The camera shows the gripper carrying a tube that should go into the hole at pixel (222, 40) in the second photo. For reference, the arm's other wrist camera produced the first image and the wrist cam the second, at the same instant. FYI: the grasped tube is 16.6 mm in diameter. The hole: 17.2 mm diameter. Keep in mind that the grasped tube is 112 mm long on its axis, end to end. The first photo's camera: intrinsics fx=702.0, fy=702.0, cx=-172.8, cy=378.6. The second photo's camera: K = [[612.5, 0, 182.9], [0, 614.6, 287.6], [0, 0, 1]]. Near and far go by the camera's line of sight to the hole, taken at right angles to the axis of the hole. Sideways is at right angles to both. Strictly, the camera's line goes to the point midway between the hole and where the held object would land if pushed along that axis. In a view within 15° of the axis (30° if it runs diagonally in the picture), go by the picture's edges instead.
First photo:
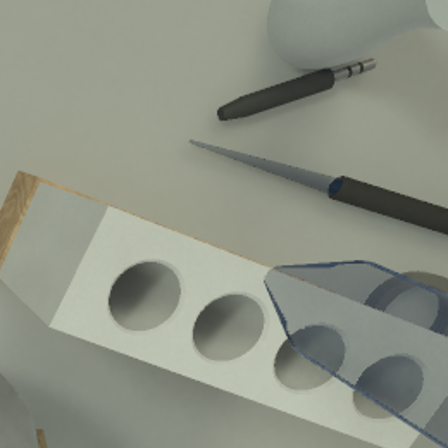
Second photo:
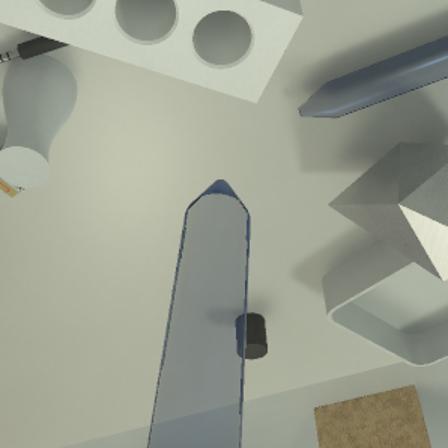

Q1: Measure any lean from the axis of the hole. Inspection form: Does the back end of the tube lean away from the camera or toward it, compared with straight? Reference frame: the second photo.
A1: The back end leans 8° toward the camera.
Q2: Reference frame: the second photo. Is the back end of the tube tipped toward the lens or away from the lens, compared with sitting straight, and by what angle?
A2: Toward the lens, 8°
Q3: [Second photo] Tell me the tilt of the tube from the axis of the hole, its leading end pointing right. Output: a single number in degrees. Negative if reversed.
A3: 5
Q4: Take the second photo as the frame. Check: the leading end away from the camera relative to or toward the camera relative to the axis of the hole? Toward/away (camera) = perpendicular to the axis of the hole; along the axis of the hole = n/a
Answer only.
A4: Away
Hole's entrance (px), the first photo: (146, 298)
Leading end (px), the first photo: (275, 277)
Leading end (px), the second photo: (220, 185)
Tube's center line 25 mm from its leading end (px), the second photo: (214, 247)
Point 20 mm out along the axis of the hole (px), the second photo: (224, 81)
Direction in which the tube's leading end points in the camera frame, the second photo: [0.10, -0.70, 0.70]
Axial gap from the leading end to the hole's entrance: 44 mm
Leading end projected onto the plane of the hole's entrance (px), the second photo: (215, 85)
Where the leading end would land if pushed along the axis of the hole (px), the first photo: (161, 234)
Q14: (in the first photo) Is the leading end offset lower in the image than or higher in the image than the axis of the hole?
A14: Higher
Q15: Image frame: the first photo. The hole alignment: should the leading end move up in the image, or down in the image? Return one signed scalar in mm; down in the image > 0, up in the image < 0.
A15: 14
